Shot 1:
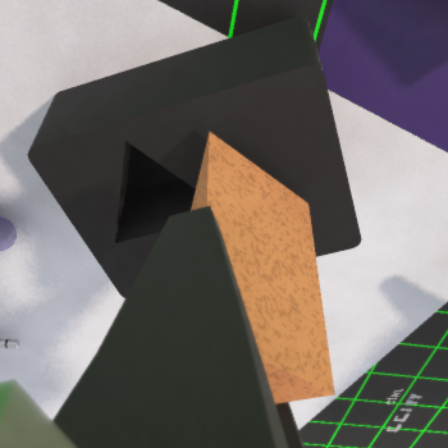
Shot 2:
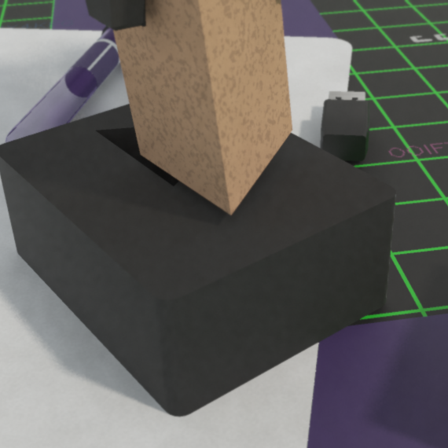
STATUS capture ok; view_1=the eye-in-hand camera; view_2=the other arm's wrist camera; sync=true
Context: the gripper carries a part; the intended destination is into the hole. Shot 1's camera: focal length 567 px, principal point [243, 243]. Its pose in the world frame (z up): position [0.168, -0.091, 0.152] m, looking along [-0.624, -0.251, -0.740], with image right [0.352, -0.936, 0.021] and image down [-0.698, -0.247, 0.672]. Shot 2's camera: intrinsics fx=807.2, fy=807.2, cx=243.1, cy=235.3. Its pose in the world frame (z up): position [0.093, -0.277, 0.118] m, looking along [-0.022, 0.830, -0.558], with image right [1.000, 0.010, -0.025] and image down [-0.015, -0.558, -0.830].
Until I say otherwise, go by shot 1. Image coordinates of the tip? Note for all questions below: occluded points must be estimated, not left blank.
[234, 191]
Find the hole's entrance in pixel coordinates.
[157, 202]
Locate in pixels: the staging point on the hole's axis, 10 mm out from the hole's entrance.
[154, 225]
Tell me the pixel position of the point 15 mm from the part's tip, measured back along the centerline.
[235, 233]
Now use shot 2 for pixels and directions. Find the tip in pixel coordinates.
[221, 164]
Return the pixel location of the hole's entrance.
[169, 143]
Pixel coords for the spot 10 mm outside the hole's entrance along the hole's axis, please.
[165, 104]
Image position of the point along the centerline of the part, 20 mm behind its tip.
[208, 79]
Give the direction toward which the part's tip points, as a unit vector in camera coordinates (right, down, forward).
[0.12, 0.81, 0.58]
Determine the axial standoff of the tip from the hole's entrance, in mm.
3.8
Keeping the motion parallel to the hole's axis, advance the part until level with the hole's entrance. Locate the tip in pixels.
[221, 179]
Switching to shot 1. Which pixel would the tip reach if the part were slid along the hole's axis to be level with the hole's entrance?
[234, 182]
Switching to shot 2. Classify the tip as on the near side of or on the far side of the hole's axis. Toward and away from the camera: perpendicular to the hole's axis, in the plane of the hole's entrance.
near side
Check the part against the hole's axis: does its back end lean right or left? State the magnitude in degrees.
5 degrees left
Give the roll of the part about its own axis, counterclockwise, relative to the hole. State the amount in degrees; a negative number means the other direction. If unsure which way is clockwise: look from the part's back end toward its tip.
0
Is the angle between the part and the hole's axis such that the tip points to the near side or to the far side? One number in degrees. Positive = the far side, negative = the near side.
1
